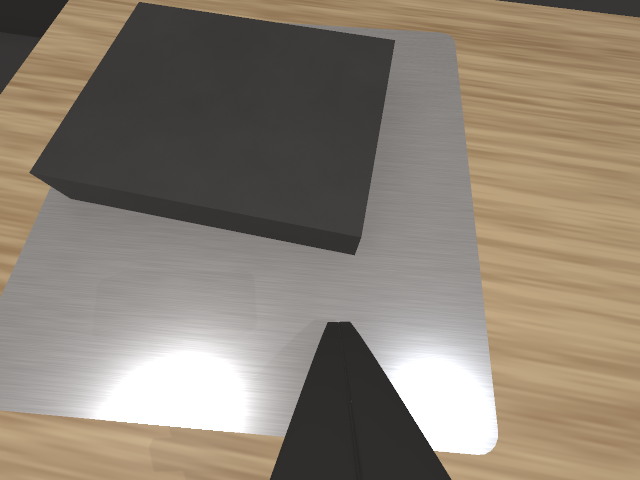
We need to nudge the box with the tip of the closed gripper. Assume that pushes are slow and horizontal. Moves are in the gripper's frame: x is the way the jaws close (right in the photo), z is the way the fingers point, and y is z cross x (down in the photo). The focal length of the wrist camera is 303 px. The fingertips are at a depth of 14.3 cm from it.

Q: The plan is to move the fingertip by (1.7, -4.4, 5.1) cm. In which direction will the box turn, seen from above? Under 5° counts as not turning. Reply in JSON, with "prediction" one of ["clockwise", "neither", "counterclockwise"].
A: {"prediction": "counterclockwise"}
